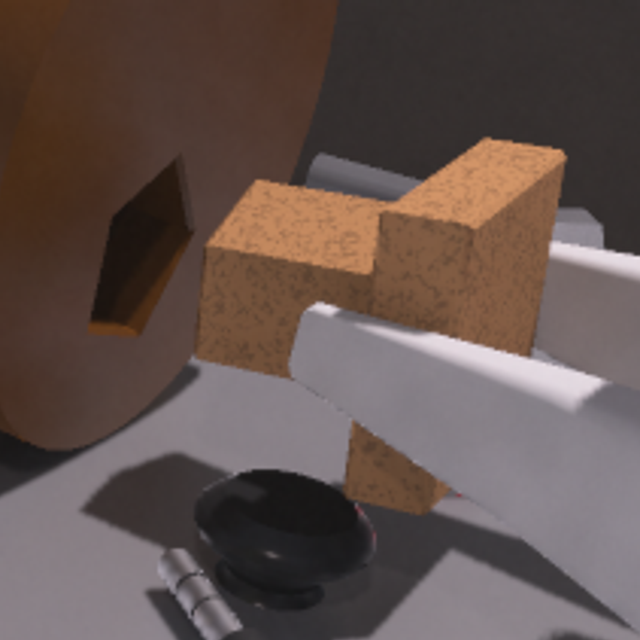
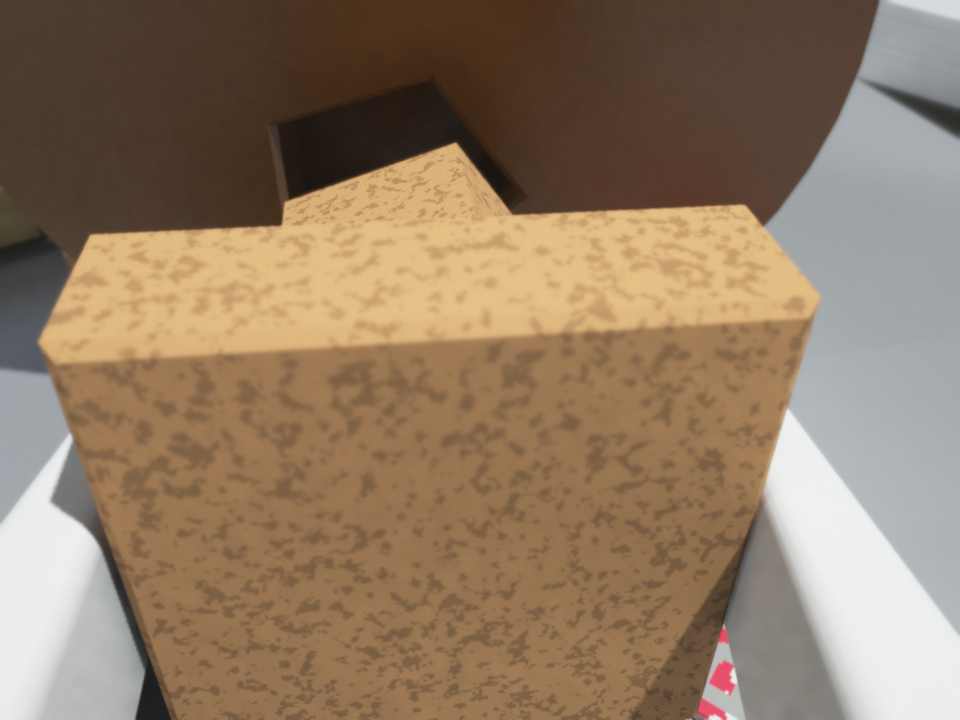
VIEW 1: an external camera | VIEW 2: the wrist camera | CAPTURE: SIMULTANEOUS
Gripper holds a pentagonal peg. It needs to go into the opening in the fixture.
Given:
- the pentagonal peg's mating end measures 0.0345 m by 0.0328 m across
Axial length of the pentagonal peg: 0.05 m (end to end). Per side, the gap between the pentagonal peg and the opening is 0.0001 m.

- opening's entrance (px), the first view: (143, 254)
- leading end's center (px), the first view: (229, 279)
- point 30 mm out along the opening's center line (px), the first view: (284, 311)
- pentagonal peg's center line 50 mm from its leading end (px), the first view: (496, 331)
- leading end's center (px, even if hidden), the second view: (411, 268)
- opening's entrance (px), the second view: (391, 197)
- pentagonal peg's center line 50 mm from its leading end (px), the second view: (450, 580)
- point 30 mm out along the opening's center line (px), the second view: (381, 344)
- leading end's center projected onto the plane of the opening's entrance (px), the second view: (414, 195)
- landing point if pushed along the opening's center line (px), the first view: (153, 248)
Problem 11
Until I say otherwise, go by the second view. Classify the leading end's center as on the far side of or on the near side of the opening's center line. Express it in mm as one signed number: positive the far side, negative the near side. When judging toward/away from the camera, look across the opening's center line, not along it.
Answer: -0.7
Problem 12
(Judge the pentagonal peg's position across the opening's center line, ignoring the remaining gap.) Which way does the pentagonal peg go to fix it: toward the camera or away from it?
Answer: Away from the camera, 0.7 mm.
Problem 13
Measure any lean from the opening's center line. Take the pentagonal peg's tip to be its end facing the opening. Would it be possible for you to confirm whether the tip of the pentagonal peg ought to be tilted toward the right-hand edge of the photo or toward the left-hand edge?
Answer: It ought to be tilted toward the right-hand edge.
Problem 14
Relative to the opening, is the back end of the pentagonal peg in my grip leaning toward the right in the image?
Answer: Yes
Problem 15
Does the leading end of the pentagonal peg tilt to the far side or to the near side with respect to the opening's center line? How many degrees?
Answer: far side, 9°
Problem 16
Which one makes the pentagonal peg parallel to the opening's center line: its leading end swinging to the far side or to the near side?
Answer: near side
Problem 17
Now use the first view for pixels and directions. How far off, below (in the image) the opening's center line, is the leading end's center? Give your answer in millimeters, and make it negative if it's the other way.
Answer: -1.7
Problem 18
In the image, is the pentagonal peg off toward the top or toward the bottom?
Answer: Top
